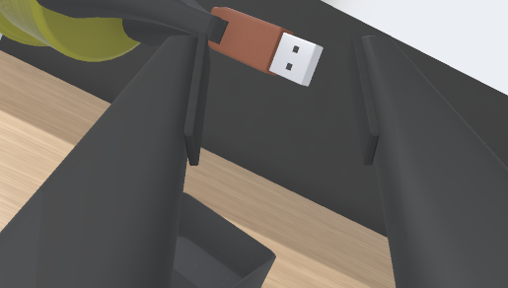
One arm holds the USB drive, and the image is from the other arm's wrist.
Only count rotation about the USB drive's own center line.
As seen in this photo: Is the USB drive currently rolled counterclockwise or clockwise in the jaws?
Counterclockwise
